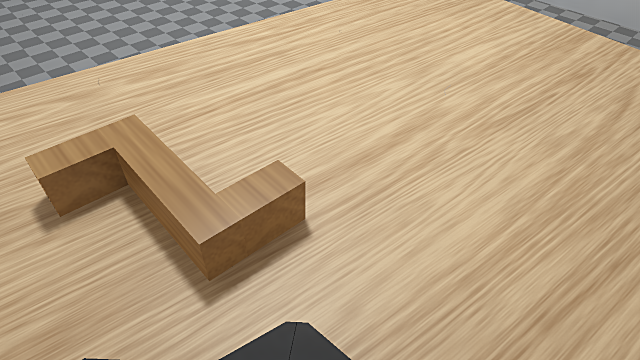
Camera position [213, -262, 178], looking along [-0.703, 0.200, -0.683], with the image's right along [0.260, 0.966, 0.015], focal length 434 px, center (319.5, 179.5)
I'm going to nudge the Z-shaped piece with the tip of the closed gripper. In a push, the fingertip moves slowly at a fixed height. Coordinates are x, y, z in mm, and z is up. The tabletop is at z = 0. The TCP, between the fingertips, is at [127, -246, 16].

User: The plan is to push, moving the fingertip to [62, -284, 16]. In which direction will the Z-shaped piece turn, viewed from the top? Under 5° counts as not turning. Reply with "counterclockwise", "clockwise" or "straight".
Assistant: straight

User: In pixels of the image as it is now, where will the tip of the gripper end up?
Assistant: [191, 225]
